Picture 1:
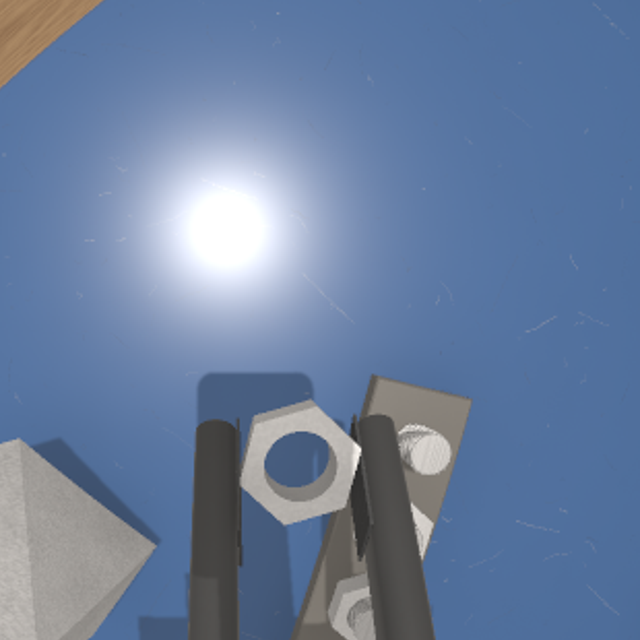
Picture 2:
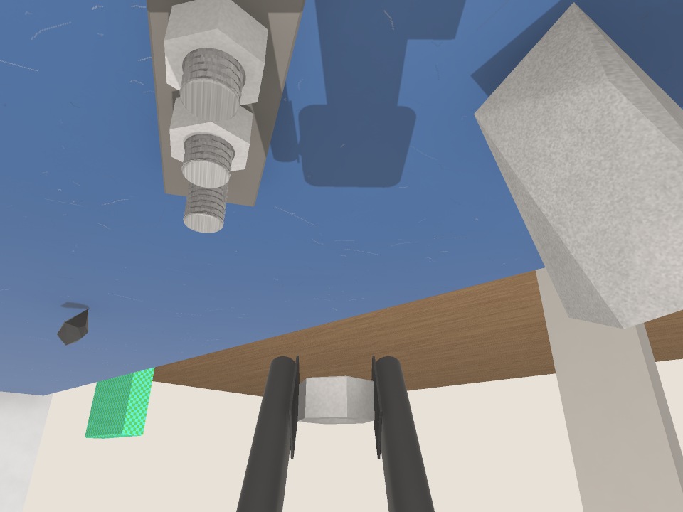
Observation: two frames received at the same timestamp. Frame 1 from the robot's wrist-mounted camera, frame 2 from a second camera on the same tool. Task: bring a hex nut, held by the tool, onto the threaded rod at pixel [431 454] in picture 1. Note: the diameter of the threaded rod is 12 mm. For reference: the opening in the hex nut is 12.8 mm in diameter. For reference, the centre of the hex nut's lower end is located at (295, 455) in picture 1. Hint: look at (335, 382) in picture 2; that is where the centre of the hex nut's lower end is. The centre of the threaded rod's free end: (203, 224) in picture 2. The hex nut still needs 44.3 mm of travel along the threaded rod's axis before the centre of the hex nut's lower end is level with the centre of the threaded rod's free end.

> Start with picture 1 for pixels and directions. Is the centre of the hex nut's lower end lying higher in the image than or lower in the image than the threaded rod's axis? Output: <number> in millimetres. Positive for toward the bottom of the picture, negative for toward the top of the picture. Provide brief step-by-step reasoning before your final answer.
Leading end at (295, 455), threaded rod at (431, 454)
Gap along the axis ≈ 44.3 mm
Pushed straight on, it lands at (280, 419)
Its miss has a component of 40.6 px toward the top of the picture
Scale that way ≈ 3.74 px/mm
Offset = 40.6 / 3.74 = 10.9 mm
Answer: -10.9
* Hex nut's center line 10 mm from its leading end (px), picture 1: (300, 466)
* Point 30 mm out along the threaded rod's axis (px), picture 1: (469, 480)
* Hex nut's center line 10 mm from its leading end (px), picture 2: (335, 420)
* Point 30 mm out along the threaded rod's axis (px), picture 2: (189, 320)
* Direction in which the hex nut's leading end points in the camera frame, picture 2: [0.00, -0.91, 0.42]
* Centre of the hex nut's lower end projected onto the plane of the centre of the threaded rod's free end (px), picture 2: (336, 242)
